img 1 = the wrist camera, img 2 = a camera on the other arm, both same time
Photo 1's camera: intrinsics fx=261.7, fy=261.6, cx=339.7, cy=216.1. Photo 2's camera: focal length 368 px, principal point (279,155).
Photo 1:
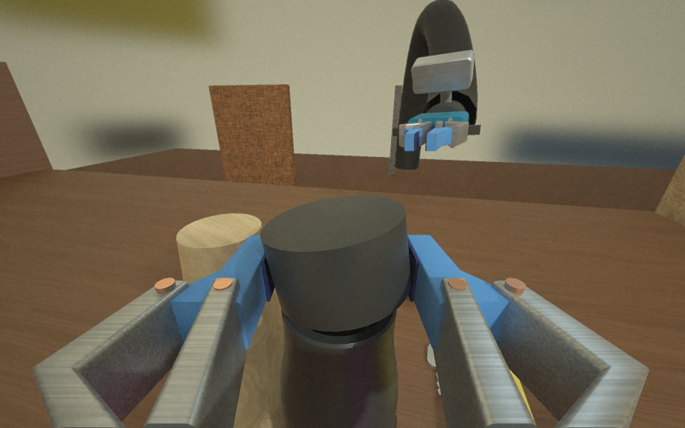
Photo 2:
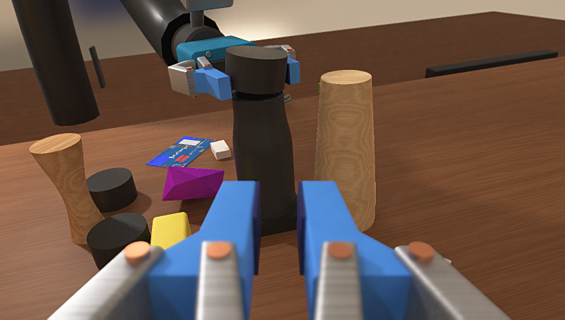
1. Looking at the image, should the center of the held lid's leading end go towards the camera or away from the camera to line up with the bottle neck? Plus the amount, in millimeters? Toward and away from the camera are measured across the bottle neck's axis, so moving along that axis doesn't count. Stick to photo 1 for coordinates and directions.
Towards, 0.5 mm
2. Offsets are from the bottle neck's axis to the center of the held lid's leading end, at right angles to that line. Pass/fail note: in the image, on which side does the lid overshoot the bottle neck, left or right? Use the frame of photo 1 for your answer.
Right
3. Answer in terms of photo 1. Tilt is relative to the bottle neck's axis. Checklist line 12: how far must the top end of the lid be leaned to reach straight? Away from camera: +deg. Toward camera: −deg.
-3°
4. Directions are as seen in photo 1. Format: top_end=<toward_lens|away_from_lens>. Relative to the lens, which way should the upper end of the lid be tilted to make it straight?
top_end=toward_lens
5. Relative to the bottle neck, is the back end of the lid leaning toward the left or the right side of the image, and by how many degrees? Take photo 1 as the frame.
Toward the left side, 9 degrees
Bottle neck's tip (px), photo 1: (339,298)
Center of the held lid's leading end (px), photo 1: (344,282)
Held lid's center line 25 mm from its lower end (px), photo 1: (332,220)
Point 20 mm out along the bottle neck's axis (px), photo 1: (338,252)
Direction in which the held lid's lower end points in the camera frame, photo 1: [0.16, 0.93, 0.34]
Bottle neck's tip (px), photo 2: (257,92)
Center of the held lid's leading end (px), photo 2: (254,85)
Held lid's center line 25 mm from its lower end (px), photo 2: (256,53)
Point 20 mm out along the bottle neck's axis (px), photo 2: (255,68)
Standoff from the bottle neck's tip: 6.9 mm
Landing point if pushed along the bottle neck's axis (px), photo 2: (255,93)
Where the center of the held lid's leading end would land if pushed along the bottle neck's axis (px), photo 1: (344,297)
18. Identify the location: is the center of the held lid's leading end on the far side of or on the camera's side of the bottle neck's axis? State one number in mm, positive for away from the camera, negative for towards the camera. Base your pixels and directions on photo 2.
-1.2
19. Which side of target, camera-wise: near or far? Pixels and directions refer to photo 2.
Near.
